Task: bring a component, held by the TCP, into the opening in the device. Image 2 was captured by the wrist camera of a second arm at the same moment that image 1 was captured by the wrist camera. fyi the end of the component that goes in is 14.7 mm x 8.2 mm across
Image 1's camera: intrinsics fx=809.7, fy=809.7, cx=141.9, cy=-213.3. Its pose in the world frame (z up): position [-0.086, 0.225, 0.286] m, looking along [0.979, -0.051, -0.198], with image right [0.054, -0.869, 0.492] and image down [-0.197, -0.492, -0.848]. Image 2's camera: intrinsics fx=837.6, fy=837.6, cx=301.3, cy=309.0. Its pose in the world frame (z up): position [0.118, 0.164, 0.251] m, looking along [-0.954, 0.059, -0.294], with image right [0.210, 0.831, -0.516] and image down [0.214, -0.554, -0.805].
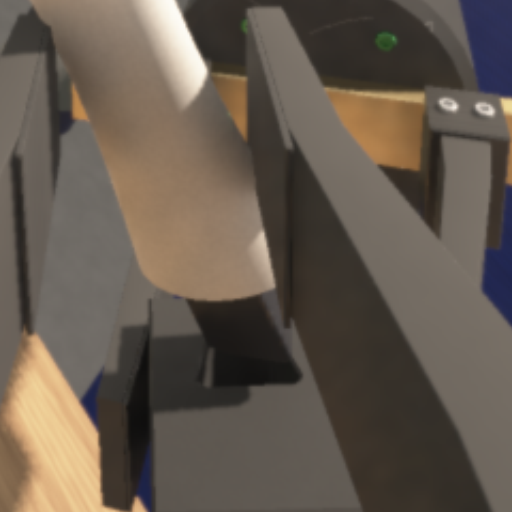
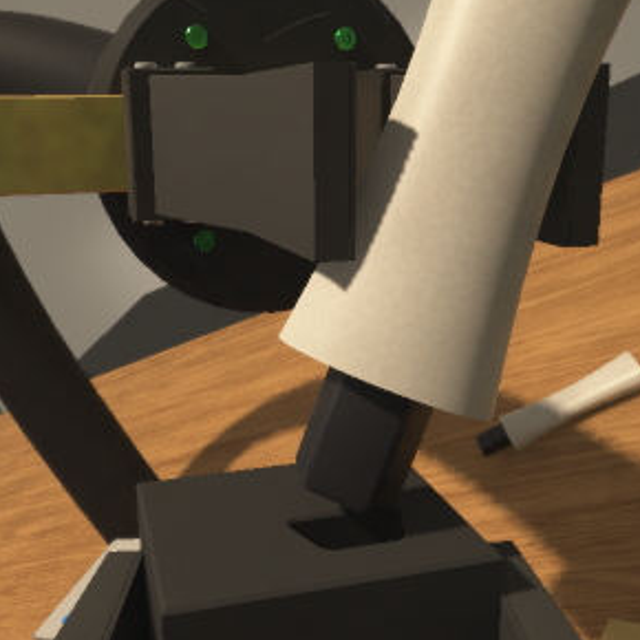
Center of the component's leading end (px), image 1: [258, 335]
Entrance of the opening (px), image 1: [245, 356]
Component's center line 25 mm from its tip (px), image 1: [197, 204]
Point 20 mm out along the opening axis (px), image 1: [245, 245]
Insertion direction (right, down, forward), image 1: [0.02, 0.98, 0.20]
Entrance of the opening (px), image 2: [354, 527]
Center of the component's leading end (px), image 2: [338, 494]
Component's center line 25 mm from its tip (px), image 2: [407, 313]
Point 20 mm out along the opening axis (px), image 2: [354, 380]
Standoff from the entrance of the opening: 5 mm
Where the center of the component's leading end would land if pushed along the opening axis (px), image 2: [338, 526]
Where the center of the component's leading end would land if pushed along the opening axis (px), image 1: [258, 360]

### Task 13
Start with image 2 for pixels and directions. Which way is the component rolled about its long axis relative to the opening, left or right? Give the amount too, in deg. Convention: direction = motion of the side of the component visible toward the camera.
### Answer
Left, 29°

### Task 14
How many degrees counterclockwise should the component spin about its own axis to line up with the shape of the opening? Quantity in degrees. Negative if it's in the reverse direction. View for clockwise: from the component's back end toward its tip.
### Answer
29

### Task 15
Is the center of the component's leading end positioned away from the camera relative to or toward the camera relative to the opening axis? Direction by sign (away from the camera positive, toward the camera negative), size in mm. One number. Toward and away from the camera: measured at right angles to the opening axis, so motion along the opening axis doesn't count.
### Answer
0

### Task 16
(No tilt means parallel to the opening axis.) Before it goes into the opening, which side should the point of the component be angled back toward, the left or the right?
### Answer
It should be angled back toward the right.

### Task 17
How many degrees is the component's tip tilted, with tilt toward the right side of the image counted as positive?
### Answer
-21°

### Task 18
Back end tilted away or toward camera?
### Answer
away

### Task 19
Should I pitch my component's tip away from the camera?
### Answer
Yes.
